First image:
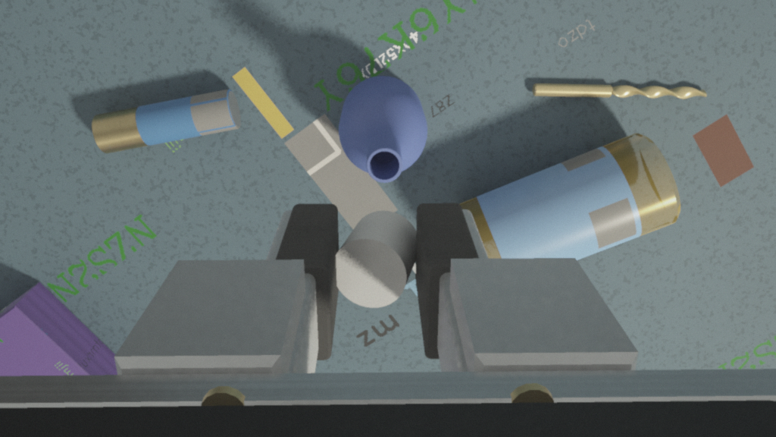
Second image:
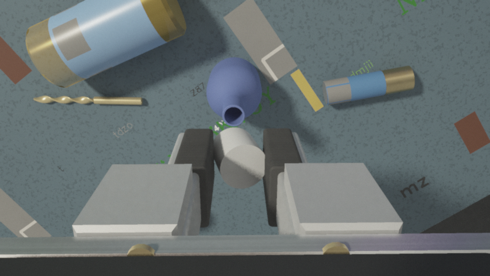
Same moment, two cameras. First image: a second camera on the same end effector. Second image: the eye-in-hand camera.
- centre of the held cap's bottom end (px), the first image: (386, 242)
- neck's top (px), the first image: (384, 165)
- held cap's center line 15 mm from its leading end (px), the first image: (370, 271)
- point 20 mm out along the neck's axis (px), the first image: (385, 188)
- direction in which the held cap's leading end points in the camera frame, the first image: [0.21, -0.36, 0.91]
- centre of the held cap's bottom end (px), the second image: (232, 147)
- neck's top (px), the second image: (233, 115)
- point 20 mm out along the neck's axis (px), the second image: (233, 131)
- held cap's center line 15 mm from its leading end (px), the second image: (243, 165)
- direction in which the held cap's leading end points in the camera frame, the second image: [-0.25, -0.36, 0.90]
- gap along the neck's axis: 45.3 mm
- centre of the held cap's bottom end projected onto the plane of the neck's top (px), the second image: (233, 108)
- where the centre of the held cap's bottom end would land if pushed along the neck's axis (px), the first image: (383, 178)
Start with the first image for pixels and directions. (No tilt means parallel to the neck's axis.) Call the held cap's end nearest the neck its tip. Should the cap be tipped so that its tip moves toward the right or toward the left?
Its tip should move toward the left.
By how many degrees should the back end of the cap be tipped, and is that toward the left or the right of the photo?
13.3°, toward the right.
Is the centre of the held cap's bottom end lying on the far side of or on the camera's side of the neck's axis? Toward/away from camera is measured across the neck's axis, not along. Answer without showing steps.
far side
